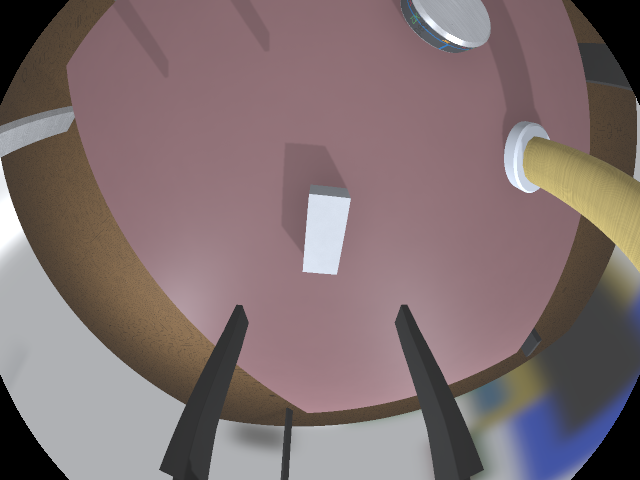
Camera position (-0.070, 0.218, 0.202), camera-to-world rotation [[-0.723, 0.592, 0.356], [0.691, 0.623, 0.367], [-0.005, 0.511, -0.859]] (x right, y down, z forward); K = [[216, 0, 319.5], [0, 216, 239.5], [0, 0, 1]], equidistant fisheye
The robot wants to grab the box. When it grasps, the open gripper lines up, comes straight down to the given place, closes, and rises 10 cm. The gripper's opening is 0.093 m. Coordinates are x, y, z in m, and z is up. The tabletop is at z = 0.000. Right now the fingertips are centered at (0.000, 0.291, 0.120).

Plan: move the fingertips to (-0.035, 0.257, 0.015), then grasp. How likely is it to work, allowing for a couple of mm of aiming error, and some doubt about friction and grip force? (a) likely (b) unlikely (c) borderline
c
